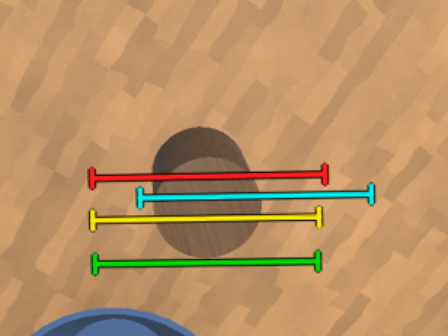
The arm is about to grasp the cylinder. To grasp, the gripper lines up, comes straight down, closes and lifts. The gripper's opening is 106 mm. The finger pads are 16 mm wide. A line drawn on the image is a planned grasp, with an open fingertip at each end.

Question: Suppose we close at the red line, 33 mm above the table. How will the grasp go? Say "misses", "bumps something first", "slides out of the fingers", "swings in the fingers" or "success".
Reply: success
